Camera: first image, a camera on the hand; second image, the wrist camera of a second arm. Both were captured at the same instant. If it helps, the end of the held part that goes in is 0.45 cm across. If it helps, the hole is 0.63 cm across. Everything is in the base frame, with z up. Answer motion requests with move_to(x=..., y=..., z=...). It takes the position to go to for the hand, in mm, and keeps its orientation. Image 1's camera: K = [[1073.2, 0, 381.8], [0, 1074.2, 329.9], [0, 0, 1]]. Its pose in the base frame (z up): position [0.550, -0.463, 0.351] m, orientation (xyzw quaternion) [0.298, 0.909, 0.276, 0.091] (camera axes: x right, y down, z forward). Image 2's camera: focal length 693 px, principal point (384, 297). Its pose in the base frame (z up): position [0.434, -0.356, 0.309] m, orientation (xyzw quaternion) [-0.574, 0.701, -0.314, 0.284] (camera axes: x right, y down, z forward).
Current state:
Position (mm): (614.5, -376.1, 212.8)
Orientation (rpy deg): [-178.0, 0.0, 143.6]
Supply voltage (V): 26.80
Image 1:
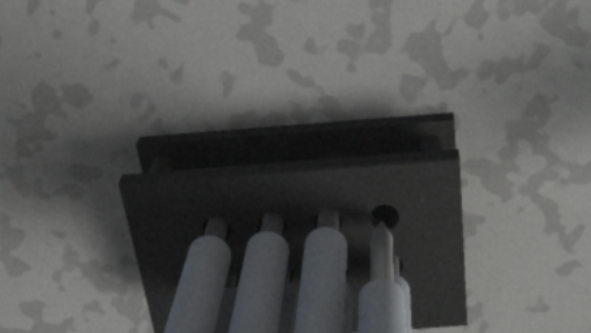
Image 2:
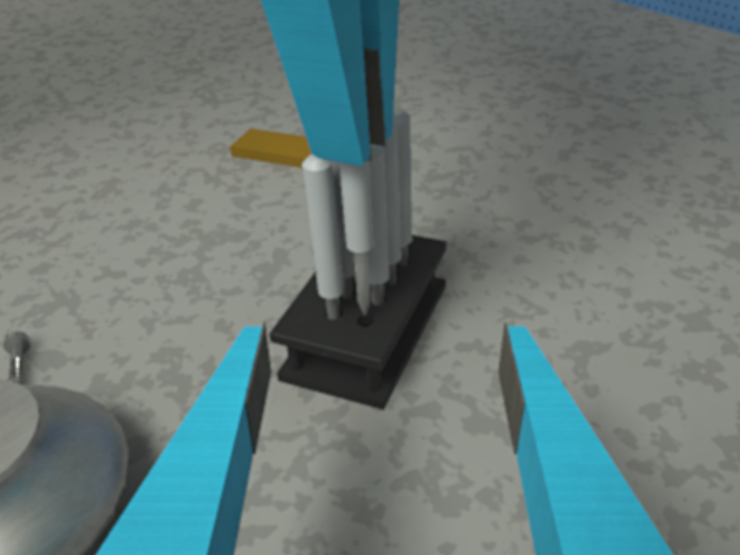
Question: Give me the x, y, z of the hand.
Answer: (614.5, -376.1, 212.8)
